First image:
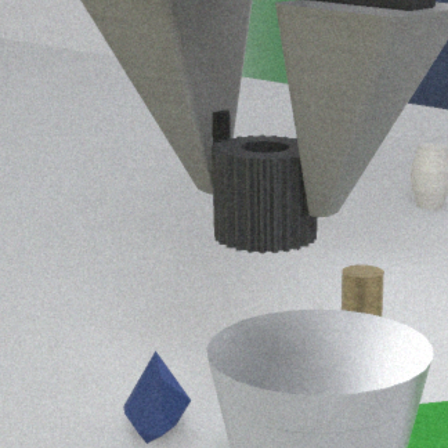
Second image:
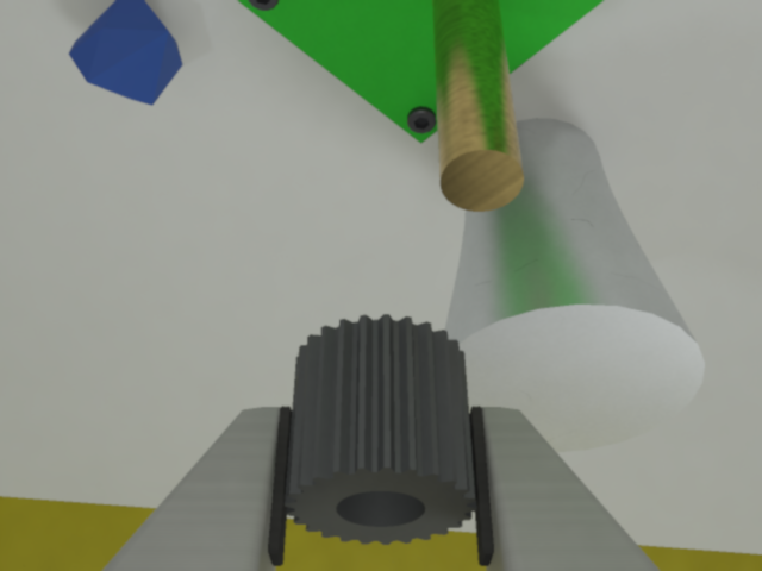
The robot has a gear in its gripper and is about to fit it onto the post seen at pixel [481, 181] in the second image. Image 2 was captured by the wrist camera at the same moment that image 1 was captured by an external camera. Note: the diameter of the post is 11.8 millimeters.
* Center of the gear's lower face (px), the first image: [266, 236]
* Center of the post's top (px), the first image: [363, 271]
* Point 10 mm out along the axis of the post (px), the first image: [364, 236]
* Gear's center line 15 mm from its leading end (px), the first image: [265, 180]
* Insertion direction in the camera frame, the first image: [-0.05, 0.94, 0.34]
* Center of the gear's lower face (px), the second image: [380, 363]
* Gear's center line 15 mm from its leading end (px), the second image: [380, 451]
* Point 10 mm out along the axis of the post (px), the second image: [486, 232]
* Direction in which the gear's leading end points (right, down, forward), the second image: [0.00, -0.78, 0.62]
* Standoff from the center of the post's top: 13.4 mm
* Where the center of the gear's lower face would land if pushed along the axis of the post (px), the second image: [382, 297]
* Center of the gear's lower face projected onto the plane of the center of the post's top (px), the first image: [266, 285]
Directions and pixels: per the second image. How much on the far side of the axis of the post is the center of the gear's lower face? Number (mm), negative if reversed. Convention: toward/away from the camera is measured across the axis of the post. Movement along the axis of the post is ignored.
+25.1
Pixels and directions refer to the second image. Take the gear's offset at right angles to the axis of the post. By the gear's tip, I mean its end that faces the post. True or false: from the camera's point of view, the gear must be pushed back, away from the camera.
False
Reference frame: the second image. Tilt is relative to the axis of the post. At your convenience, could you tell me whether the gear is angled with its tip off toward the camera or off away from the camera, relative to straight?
Toward
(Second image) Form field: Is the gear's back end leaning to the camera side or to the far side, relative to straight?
The back end leans 2° to the far side.
